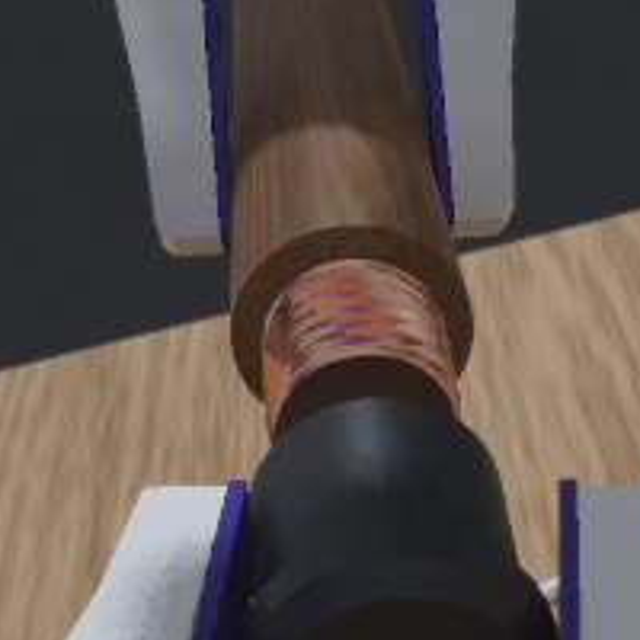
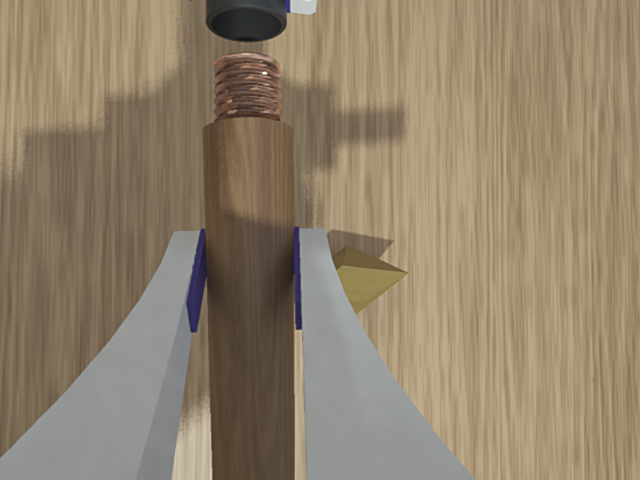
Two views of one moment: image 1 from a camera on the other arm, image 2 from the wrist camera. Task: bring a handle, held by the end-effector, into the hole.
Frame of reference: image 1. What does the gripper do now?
It's lined up and straight, so guide it straight in.
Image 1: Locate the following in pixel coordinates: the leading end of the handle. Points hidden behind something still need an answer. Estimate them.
x=366, y=433
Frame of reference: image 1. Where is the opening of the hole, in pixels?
x=376, y=503
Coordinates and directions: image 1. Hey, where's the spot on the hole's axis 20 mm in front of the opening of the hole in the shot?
x=359, y=368
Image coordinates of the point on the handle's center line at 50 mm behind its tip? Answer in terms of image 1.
x=331, y=167
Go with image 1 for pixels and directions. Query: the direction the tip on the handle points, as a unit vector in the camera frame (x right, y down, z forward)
[0.16, 0.54, -0.83]
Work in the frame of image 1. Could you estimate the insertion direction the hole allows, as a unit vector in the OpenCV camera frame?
[0.16, 0.54, -0.83]
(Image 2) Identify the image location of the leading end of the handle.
x=247, y=64
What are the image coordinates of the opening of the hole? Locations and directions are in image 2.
x=246, y=25
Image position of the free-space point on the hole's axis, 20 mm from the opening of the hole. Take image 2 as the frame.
x=247, y=107
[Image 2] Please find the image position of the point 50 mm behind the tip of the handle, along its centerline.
x=250, y=278
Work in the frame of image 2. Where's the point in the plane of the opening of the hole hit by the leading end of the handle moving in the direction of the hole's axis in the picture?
x=246, y=25
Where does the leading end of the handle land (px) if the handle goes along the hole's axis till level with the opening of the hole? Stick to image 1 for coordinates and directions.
x=375, y=502
